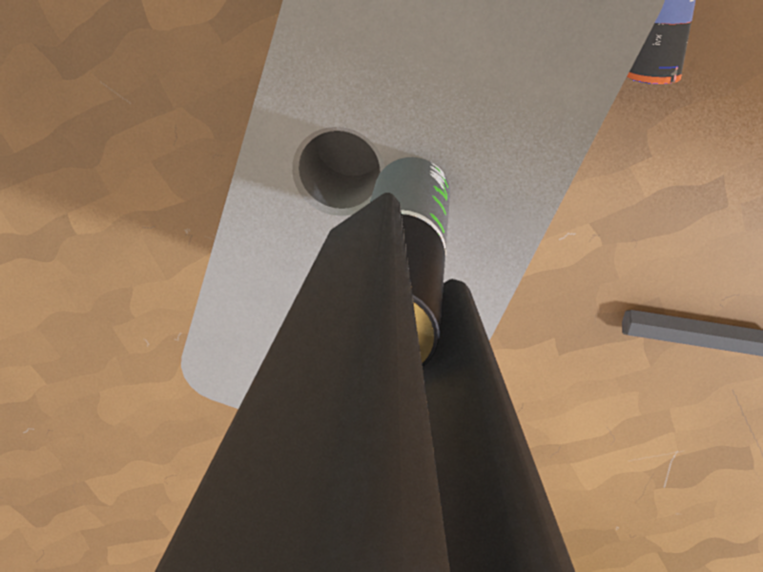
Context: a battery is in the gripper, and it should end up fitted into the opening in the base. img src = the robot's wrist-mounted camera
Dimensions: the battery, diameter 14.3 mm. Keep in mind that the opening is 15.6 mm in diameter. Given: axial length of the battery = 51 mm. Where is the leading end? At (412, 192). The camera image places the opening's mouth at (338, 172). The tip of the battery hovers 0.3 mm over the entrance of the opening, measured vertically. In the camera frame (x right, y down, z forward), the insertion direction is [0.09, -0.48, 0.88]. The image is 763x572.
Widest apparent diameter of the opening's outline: 83 px
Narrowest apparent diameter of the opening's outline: 77 px
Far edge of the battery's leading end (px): (402, 225)
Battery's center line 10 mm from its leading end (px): (408, 213)
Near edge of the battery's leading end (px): (422, 157)
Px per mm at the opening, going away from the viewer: 5.0
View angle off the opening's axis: 22°
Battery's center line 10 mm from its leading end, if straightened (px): (409, 213)
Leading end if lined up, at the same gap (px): (338, 173)
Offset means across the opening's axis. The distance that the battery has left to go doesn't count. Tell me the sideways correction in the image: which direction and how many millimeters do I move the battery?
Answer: Left, 14 mm
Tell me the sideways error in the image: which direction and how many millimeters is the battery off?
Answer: Right, 14 mm
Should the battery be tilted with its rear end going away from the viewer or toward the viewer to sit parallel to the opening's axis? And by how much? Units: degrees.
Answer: 1° toward
